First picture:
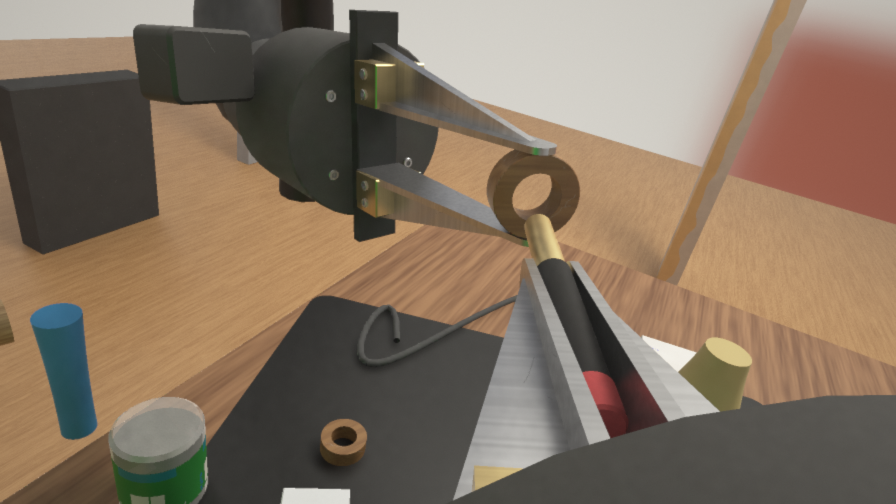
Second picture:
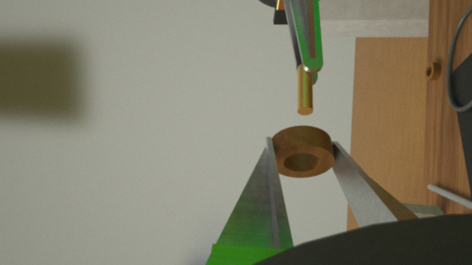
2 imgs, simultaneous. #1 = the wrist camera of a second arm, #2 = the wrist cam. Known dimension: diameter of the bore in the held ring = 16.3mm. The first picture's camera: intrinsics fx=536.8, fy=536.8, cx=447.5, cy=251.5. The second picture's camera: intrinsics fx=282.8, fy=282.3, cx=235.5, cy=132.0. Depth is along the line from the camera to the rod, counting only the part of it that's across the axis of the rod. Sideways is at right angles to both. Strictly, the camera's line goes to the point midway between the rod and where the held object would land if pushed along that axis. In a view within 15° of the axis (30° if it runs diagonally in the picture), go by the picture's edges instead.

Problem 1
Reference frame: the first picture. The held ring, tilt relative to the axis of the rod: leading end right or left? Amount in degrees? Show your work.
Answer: Leading end at [537, 198]
10 mm back along its center line: [528, 188]
If it were straight, that would be at [533, 187]
The difference has a component of 4.7 px left
At about 3.01 px/mm, that's 4.7 / 3.01 = 1.6 mm
Its back end leans asin(1.6 / 10) = 9° that way, so its leading end points right
Final answer: 9° right

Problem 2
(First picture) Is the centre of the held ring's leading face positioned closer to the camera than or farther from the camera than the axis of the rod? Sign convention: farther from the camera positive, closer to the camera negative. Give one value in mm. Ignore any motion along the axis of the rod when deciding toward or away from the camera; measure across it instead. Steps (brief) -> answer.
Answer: The first picture: leading end at [537, 198], rod at [537, 226]
The second picture: leading end at [300, 143], rod at [305, 111]
Let g be the gap along the axis, d the offset away from the first picture's camera, and s the offset to the right in the first picture
s ≈ 2.5 mm
In the first picture it looks 8.7 mm out along the axis: 0.43 g - 0.9 d + 0.02 s = 8.7
In the second picture it looks 15.5 mm out along the axis: 0.84 g + 0.32 d + 0.44 s = 15.5
Solving: g = 17.6 mm, d = -1.2 mm
Final answer: -1.2

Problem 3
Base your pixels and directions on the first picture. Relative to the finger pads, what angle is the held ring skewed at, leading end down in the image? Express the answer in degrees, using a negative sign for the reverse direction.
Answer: 0

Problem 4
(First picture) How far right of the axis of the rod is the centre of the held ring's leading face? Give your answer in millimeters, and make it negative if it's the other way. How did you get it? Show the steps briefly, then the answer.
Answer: Leading end at [537, 198], rod at [537, 226]
Gap along the axis ≈ 17.6 mm
Pushed straight on, it lands at [544, 220]
Its miss has a component of 8.7 px right
Scale that way ≈ 3.47 px/mm
Offset = 8.7 / 3.47 = 2.5 mm
Final answer: 2.5

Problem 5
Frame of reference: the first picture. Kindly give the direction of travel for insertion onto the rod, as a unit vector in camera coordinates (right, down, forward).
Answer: [-0.02, 0.45, -0.89]

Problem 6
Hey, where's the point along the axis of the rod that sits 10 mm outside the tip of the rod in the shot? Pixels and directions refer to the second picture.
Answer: [305, 128]

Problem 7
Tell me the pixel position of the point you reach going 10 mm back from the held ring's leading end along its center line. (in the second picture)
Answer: [301, 161]

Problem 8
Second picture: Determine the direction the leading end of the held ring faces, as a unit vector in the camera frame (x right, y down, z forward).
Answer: [0.07, -0.80, 0.60]

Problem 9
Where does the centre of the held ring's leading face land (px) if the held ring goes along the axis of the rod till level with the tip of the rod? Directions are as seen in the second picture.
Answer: [300, 112]

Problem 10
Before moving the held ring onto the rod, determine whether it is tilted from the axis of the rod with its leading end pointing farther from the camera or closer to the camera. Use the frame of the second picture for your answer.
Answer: farther

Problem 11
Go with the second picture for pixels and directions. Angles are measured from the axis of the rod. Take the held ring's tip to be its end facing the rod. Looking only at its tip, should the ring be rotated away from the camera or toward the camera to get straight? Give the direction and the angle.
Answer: Toward the camera, 8°
